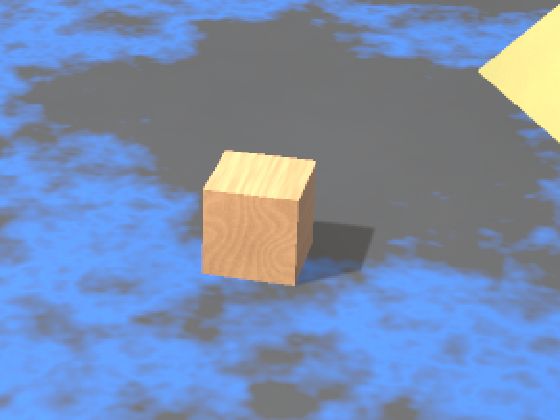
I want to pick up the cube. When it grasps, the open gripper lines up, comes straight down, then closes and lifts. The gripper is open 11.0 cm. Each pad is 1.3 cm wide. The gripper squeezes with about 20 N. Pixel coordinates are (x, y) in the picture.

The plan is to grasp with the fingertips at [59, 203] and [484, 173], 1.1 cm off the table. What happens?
It slips out as the fingers close.
